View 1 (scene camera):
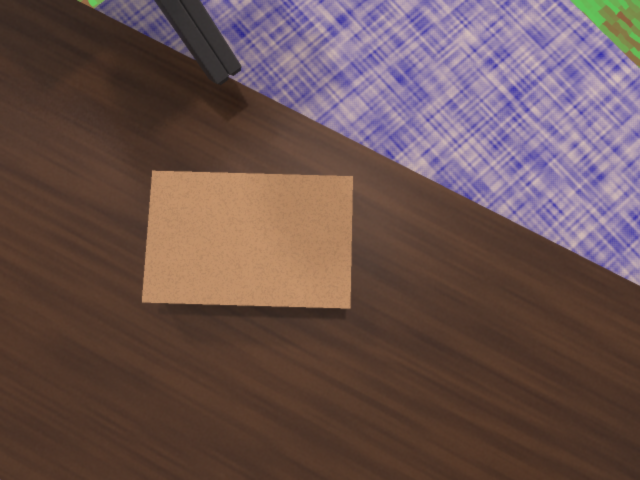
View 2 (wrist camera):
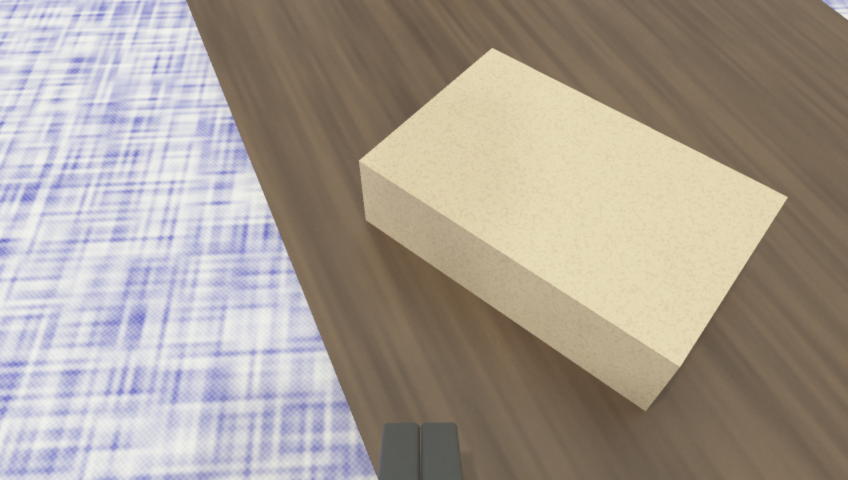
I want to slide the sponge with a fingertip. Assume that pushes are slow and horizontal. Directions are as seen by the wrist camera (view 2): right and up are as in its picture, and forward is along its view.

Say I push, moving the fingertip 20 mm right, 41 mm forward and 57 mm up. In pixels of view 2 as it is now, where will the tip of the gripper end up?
(493, 200)

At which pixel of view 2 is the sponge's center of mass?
(560, 209)

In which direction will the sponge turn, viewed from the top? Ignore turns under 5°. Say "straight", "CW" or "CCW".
CW
